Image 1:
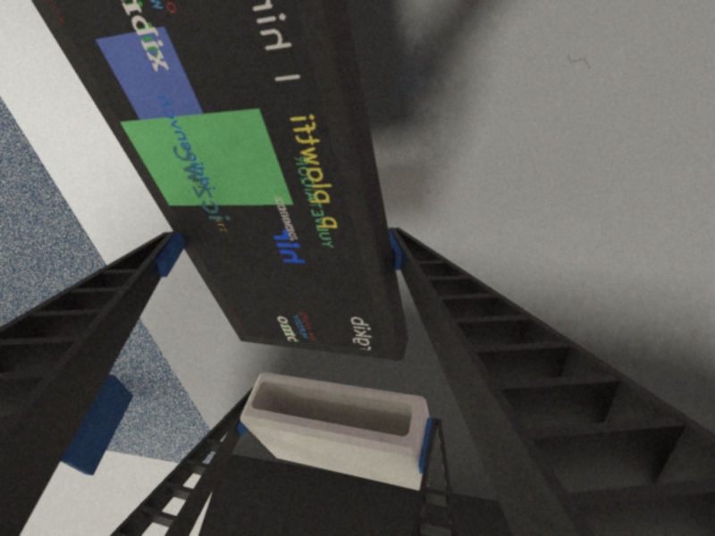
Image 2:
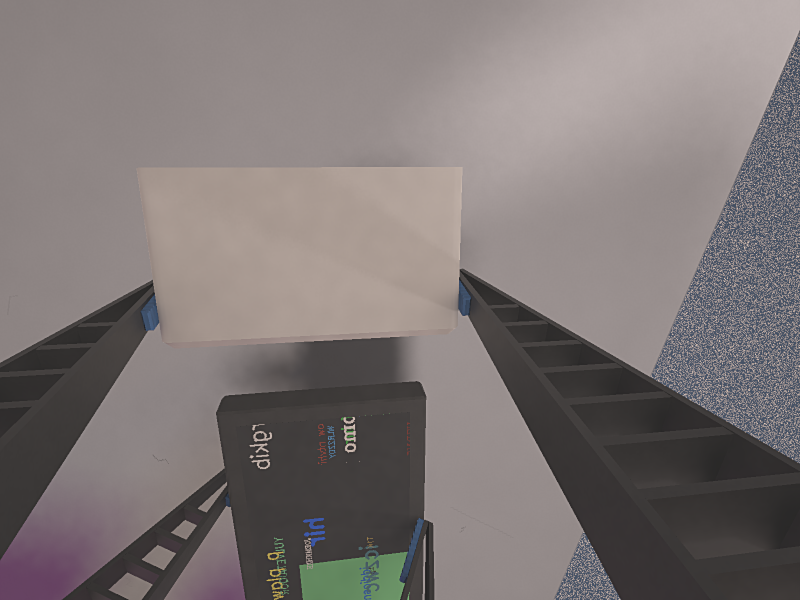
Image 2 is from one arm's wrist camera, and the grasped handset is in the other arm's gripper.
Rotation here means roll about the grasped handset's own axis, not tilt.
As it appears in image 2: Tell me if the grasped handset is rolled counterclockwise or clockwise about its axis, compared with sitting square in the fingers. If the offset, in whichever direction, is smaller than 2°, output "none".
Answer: Counterclockwise

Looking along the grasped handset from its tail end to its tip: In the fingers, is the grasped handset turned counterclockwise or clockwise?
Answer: Clockwise

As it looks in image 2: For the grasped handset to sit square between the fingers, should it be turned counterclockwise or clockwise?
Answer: Clockwise

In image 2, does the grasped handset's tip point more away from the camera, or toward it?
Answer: Toward

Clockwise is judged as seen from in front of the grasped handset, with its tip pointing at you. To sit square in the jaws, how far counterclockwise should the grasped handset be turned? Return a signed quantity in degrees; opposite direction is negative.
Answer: -23
